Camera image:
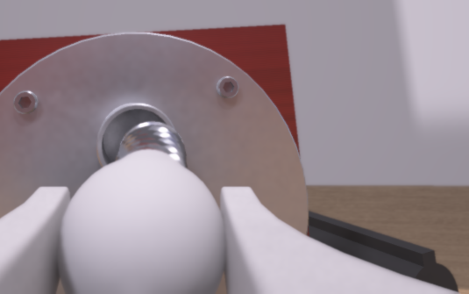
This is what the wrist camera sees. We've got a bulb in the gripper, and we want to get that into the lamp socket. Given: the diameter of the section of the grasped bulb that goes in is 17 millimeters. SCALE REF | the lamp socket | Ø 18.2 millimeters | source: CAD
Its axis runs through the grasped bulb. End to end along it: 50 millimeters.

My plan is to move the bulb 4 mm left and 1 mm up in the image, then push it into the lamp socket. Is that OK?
No. Swing the bulb's back end 7° right and 19° up in the image, pivoting on its leading end. Then make that move, and guide it straight in.
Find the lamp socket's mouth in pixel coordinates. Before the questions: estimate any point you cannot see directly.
x=137, y=144
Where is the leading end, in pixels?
x=152, y=151
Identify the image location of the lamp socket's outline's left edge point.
x=101, y=145
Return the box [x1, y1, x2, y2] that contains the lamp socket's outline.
[101, 108, 172, 181]
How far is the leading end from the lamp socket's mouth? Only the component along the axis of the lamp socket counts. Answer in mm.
Can't tell exactly from nearly end-on: probably 0 to 13 mm. A look from the side would help.
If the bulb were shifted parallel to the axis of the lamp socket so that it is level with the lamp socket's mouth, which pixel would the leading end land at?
x=151, y=150
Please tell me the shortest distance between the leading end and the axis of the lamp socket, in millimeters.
4 mm
